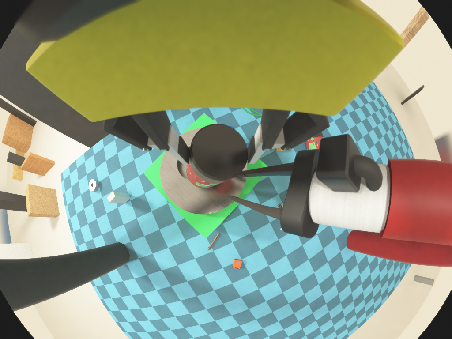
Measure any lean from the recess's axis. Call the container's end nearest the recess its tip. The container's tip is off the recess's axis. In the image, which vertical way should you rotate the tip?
Down
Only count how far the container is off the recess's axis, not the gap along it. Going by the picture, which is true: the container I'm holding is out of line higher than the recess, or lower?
lower
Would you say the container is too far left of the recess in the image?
No
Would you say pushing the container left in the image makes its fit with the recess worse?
No
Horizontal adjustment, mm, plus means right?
-19.0 mm
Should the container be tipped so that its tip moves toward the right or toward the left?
Its tip should move toward the right.
